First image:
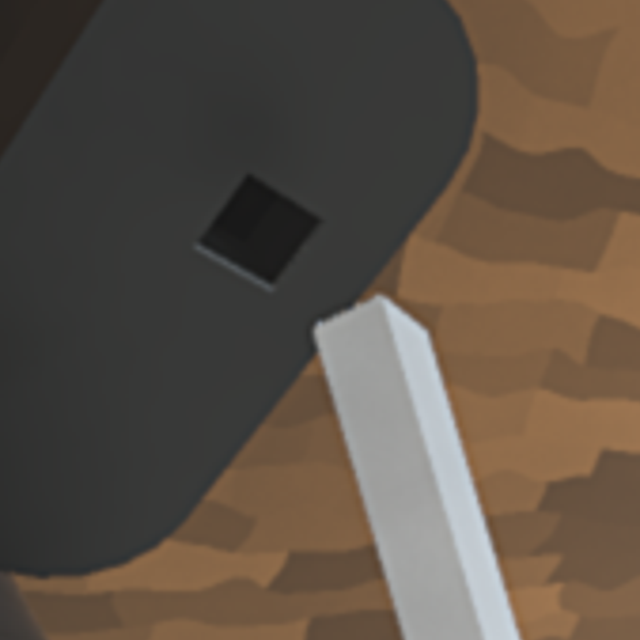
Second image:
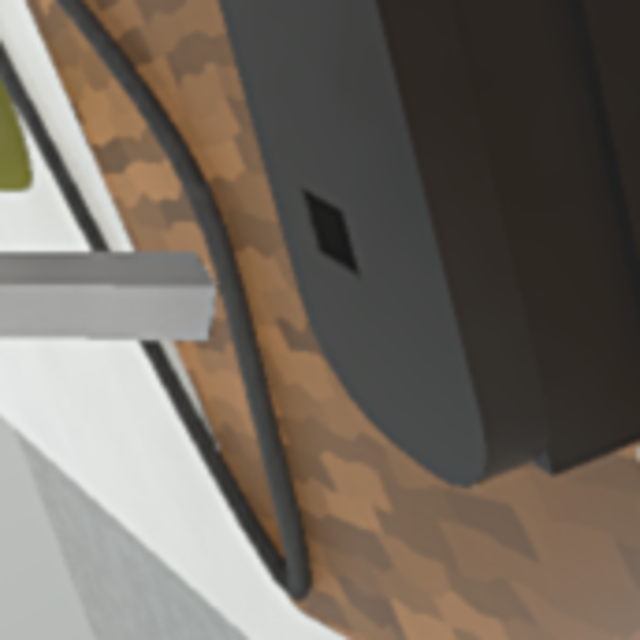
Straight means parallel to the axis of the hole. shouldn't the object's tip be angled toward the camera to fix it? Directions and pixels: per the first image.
no
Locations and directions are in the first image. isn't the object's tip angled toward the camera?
yes
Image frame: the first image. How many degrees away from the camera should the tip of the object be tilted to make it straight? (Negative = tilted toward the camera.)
15°
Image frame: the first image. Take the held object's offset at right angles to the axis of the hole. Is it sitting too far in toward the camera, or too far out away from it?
Too far out away from it
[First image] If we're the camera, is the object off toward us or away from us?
away from us
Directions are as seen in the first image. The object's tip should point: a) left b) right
a
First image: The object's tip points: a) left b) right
b
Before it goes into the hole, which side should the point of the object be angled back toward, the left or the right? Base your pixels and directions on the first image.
It should be angled back toward the left.
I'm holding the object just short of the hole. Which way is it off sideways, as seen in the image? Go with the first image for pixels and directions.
Right.
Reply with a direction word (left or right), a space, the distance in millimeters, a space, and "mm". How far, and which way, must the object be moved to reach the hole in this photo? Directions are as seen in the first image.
left 4.3 mm
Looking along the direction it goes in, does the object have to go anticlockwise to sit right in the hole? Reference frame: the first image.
Yes
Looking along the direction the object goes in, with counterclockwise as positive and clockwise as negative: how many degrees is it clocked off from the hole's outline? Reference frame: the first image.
-11°
